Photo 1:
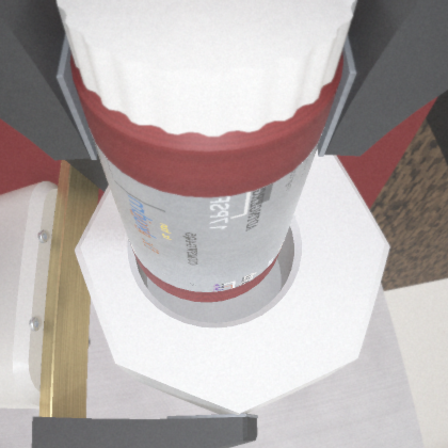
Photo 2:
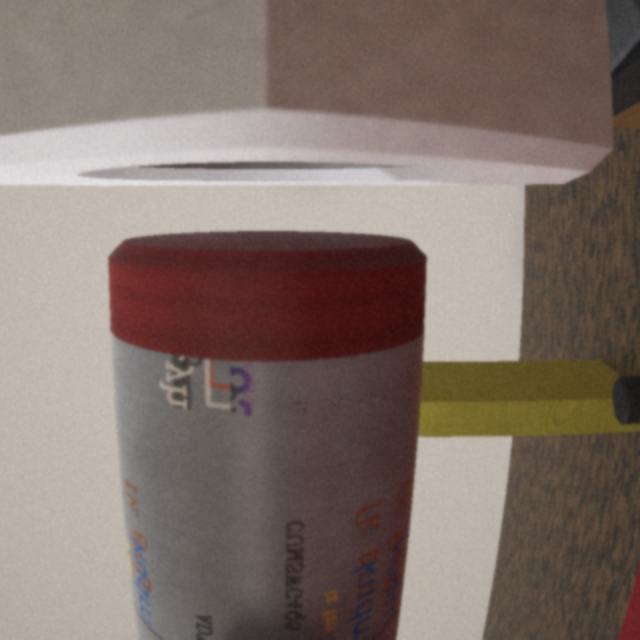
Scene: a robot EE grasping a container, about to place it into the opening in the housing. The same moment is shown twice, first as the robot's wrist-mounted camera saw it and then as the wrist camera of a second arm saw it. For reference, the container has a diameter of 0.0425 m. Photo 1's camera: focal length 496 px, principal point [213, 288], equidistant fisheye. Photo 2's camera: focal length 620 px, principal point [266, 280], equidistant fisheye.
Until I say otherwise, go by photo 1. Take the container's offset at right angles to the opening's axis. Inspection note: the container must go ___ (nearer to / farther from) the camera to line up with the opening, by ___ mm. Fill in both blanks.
Farther from, 0.6 mm
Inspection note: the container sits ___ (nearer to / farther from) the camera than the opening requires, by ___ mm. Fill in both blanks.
Nearer to, 0.6 mm
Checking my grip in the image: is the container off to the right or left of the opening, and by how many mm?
Left, 2.3 mm
